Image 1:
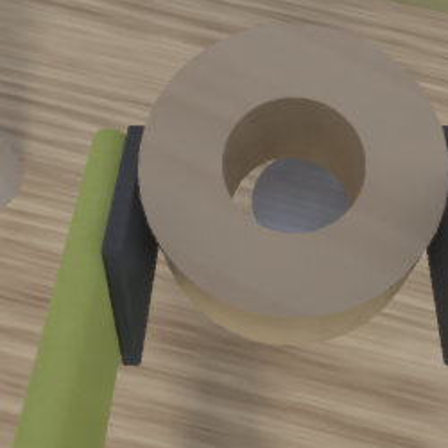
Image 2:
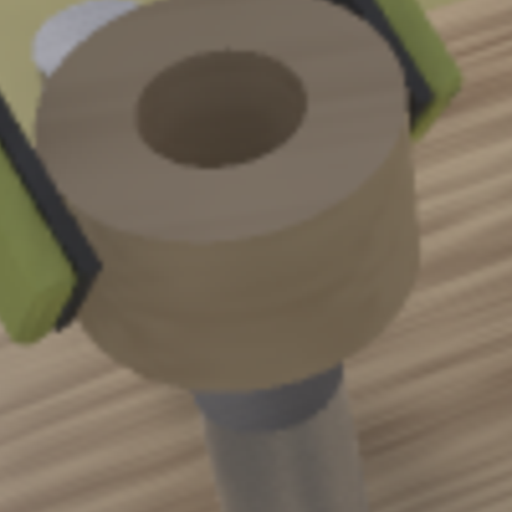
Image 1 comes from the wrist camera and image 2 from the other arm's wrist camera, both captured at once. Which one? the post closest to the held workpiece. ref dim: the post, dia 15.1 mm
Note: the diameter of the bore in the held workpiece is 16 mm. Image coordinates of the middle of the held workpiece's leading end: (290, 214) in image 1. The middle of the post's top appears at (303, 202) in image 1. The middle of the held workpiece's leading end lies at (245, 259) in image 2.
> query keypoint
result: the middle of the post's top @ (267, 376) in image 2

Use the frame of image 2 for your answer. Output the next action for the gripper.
Swing the held workpiece's top 2.0° left and 2.4° away from the camera, pivoting on its lower end. Shift the held workpiece 0.51 cm toward the camera. Then guide it straight on.
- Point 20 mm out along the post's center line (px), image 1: (311, 163)
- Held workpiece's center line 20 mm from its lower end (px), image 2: (221, 111)
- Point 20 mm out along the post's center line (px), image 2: (237, 232)
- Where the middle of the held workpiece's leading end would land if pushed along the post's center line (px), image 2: (262, 340)
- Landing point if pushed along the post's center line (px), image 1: (287, 232)
